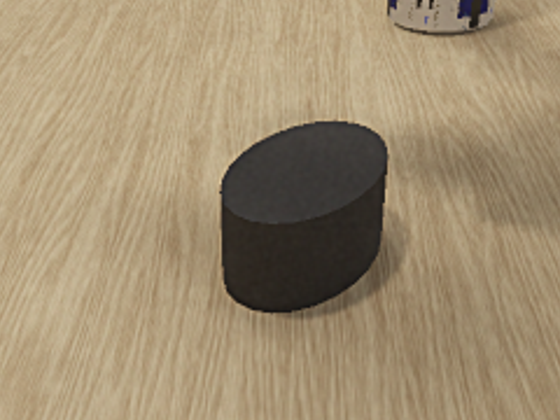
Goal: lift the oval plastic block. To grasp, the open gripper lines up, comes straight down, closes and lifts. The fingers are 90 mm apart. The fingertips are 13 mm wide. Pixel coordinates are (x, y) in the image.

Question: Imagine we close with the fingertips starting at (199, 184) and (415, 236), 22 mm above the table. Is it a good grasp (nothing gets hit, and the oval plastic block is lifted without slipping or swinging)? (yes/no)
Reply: yes
